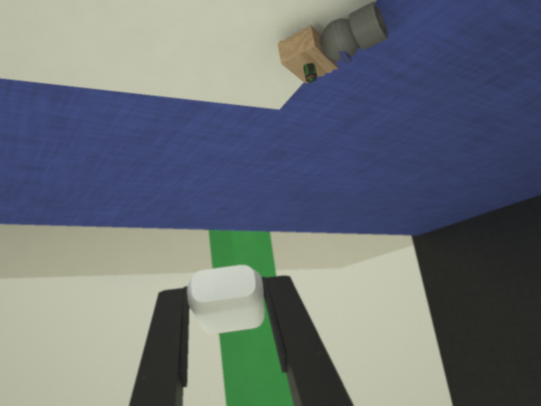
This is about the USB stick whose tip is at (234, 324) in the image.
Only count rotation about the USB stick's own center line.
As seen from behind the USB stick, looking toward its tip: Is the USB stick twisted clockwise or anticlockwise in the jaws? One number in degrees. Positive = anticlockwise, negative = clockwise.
0

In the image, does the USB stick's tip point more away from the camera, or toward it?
Away

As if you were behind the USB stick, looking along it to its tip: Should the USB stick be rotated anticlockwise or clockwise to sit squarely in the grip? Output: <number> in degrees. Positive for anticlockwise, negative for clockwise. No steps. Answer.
0
